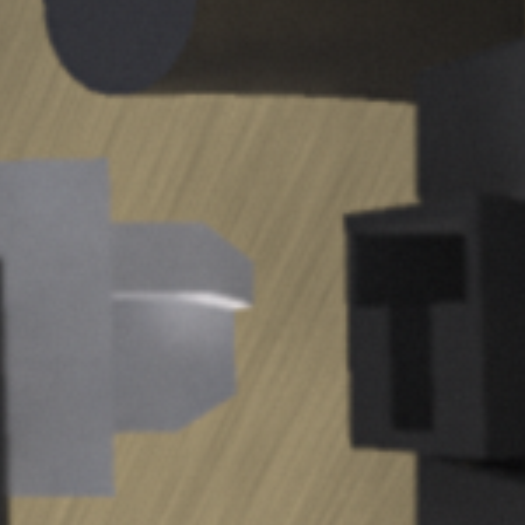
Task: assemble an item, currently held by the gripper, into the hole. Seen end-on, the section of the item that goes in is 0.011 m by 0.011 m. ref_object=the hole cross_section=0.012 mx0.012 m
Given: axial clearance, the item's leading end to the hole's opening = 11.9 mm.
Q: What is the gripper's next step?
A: It's lined up and straight, so slide it straight in.

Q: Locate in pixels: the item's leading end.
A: [224, 329]

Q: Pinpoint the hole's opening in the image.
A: [409, 328]

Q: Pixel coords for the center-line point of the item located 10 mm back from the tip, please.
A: [58, 330]

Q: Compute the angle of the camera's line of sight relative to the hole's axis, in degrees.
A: 57.9°

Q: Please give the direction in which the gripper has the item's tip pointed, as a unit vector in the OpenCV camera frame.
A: [0.93, 0.01, 0.36]

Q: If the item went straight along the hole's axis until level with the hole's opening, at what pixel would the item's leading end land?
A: [409, 328]
